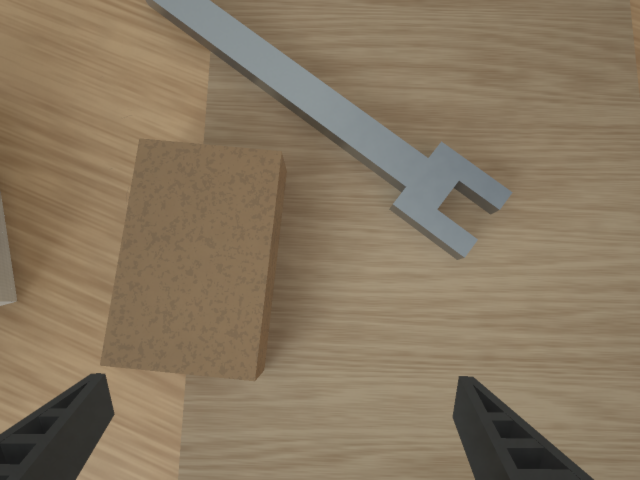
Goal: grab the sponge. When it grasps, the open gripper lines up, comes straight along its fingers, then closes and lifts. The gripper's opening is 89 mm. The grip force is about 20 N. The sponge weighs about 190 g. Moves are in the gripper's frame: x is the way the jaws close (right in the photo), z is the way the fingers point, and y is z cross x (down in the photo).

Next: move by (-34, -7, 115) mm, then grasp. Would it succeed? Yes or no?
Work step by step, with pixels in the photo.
Open fingertips: (151, 224) and (324, 225)
Their height above the table: 14 mm
Way in: a finger hits the sponge at (135, 252).
Answer: No

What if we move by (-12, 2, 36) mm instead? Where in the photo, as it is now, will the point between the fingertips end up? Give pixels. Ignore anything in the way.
(257, 323)

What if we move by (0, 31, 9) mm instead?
(288, 453)

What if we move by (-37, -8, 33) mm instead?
(178, 304)

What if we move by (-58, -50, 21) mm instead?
(65, 185)
